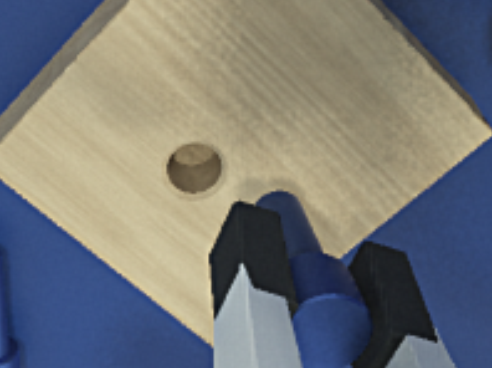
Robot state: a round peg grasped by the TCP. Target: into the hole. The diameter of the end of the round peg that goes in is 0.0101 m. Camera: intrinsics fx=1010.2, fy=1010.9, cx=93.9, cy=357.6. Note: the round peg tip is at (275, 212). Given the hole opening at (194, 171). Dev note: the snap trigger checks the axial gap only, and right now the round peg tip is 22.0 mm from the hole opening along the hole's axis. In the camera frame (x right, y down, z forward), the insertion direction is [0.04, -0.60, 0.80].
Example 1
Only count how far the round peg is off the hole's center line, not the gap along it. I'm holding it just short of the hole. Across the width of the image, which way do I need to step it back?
To the left.

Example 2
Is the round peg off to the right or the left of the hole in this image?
The right
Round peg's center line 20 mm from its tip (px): (296, 264)
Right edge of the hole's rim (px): (222, 166)
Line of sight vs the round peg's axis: 30°
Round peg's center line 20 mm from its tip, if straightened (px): (286, 267)
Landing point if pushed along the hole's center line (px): (265, 161)
